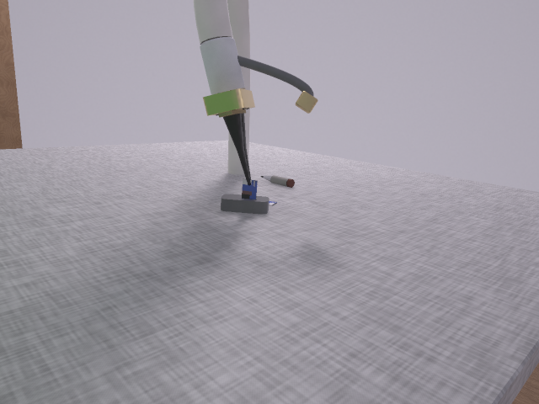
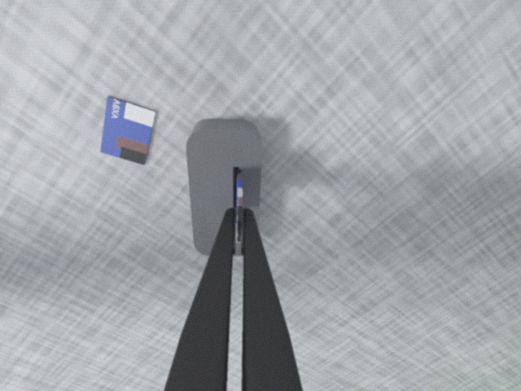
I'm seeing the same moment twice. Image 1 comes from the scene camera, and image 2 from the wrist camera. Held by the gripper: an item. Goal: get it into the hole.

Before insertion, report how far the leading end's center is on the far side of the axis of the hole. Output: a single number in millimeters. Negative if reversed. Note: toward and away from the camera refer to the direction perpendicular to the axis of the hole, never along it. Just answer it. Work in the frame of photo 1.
-1
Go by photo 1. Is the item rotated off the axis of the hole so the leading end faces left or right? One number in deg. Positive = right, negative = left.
-2
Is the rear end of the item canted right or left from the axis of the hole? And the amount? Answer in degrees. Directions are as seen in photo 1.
right, 2°
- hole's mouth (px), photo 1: [249, 198]
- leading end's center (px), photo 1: [248, 198]
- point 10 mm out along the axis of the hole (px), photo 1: [249, 193]
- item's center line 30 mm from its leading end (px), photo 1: [250, 181]
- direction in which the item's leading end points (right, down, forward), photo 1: [-0.09, 0.96, 0.27]
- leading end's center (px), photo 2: [238, 189]
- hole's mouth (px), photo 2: [236, 188]
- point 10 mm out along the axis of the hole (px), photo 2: [236, 197]
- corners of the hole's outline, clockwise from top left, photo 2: [233, 167], [238, 167], [238, 207], [234, 207]
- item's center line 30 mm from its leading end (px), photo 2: [239, 218]
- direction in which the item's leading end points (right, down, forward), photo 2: [-0.08, -0.45, 0.89]
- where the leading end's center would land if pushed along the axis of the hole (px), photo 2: [238, 189]
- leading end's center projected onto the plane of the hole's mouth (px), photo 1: [248, 199]
